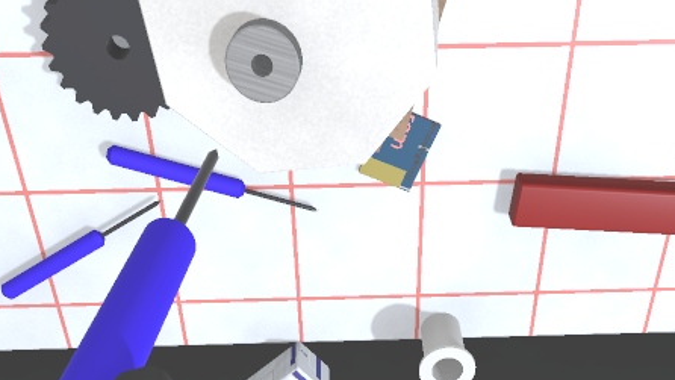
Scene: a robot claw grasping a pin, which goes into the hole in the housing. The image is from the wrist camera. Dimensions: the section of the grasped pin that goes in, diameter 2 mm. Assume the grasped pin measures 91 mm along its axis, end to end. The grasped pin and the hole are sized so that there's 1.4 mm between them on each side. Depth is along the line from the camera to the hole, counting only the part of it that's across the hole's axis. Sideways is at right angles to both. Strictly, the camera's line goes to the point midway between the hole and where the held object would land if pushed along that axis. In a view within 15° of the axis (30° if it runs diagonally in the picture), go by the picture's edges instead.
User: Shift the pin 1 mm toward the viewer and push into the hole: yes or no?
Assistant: Yes. It's already straight, so go ahead.
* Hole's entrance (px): (261, 65)
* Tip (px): (216, 149)
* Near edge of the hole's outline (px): (266, 55)
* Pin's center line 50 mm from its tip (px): (143, 294)
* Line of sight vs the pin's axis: 25 deg
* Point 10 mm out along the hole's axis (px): (254, 81)
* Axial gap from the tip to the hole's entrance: 45 mm
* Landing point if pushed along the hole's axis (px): (258, 68)
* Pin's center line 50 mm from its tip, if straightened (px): (141, 295)
